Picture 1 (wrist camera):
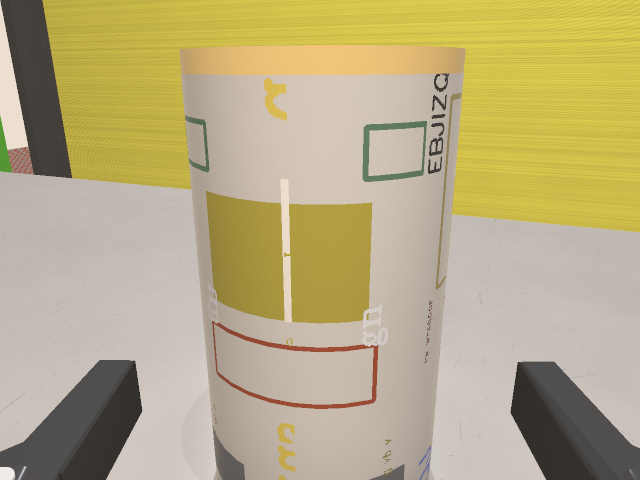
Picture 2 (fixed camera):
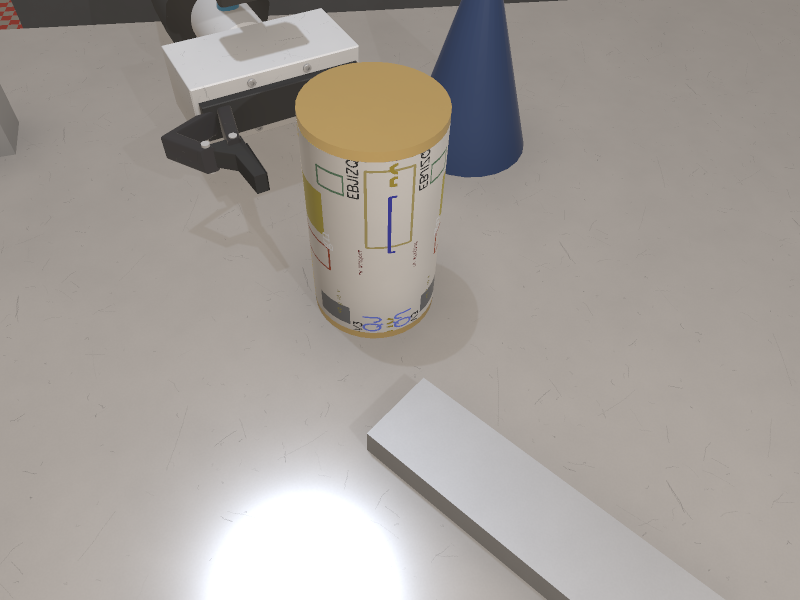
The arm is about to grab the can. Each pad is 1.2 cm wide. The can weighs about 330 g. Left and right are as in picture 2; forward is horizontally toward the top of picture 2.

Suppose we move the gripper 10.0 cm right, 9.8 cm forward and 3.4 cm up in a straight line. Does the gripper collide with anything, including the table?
Yes.
